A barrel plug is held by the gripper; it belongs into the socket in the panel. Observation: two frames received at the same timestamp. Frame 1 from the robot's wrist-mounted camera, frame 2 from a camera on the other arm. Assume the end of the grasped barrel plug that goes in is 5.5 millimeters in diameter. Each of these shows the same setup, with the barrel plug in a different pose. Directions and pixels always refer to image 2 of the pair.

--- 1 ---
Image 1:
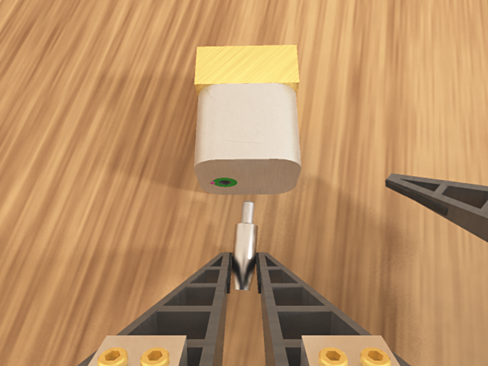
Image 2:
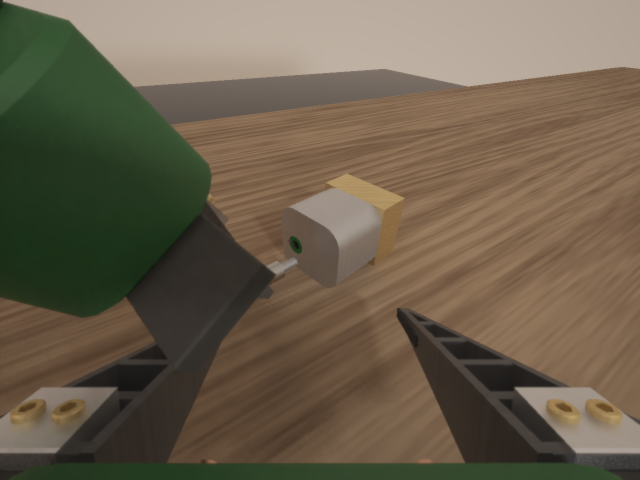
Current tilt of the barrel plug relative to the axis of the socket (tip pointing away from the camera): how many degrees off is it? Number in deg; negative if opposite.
-4
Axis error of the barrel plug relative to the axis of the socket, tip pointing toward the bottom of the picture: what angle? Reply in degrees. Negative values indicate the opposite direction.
2
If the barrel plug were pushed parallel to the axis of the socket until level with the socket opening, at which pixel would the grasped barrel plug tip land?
(308, 253)
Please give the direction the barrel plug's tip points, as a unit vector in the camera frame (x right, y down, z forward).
[0.76, -0.39, 0.51]

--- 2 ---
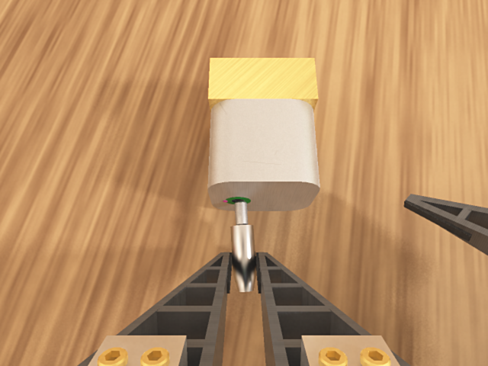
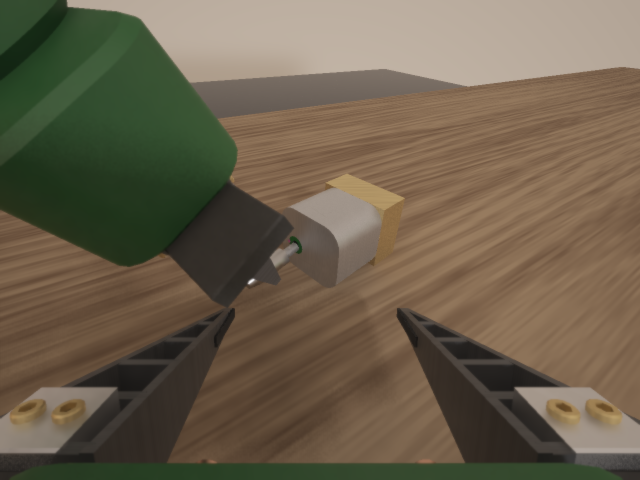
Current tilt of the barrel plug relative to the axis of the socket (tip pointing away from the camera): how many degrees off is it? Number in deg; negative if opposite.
-3
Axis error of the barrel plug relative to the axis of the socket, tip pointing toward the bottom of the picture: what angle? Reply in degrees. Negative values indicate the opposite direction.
-7
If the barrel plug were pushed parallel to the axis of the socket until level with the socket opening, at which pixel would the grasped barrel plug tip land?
(296, 245)
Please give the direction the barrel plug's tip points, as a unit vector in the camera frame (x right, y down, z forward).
[0.66, -0.52, 0.54]

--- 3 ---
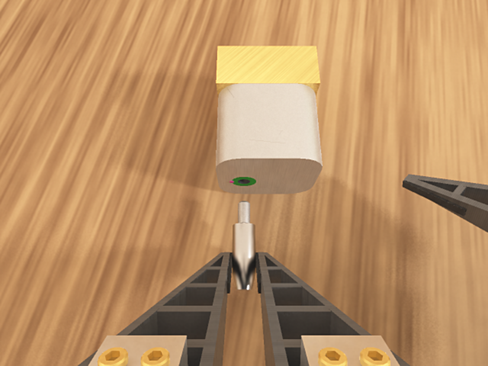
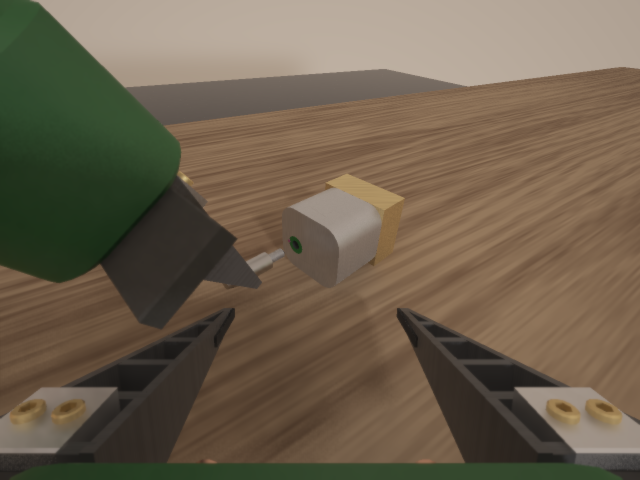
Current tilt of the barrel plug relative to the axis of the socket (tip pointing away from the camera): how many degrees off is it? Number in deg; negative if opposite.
0
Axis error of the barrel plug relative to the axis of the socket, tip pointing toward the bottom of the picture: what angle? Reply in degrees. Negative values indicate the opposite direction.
0
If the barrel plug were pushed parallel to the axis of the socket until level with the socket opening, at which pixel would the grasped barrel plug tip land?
(295, 245)
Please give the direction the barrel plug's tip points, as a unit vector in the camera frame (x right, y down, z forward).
[0.71, -0.40, 0.58]

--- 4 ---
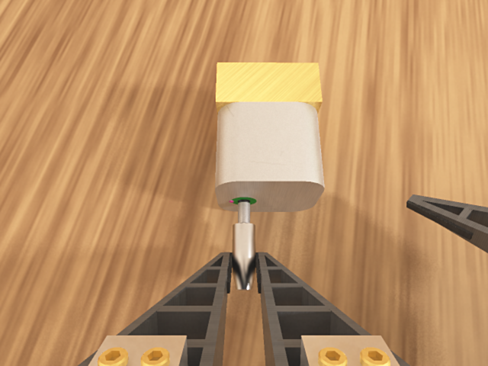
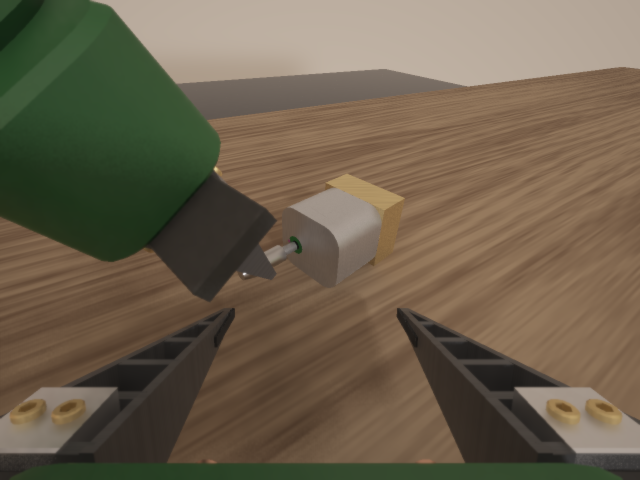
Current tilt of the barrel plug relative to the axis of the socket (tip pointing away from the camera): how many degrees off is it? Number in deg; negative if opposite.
0
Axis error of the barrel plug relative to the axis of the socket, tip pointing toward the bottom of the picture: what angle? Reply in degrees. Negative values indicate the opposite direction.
0
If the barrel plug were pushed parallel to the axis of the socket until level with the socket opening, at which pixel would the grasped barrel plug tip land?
(295, 245)
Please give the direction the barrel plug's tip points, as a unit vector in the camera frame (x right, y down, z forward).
[0.71, -0.40, 0.58]

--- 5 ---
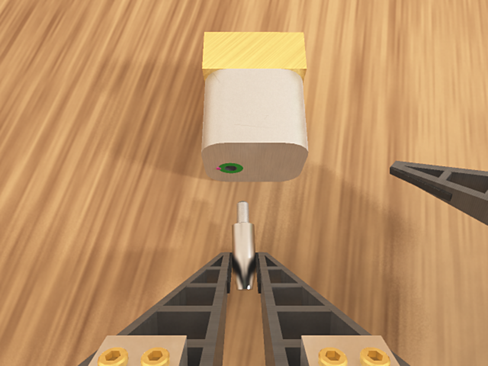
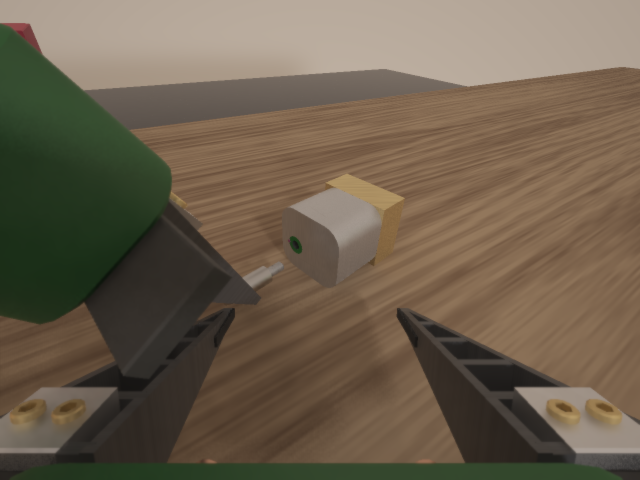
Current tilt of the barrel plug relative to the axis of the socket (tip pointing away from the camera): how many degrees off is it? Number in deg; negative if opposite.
2
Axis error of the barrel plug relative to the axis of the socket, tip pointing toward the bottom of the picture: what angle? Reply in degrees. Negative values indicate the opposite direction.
-1
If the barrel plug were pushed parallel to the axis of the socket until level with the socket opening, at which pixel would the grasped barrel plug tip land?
(301, 253)
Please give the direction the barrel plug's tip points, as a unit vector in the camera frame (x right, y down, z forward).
[0.69, -0.40, 0.60]
